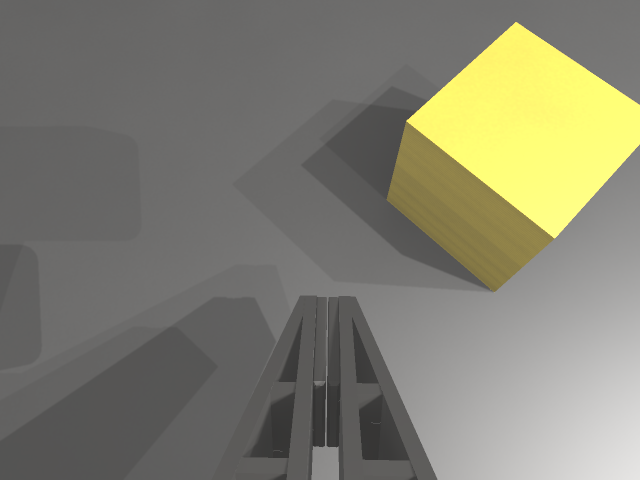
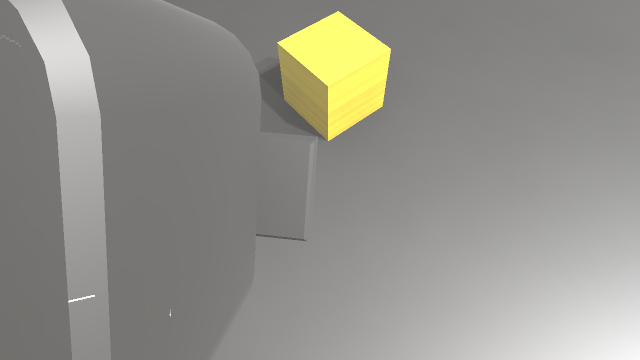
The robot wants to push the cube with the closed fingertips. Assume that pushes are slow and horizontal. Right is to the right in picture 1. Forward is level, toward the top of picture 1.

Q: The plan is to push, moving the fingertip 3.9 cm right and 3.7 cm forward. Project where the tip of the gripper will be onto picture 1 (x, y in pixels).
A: (512, 146)

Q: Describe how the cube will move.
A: It slides along with almost no turn.

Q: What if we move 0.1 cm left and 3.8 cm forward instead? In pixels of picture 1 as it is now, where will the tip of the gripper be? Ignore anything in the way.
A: (320, 143)

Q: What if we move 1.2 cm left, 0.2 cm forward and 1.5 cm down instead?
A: (267, 332)

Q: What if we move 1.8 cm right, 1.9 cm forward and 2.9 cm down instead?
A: (399, 272)

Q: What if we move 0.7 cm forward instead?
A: (327, 285)
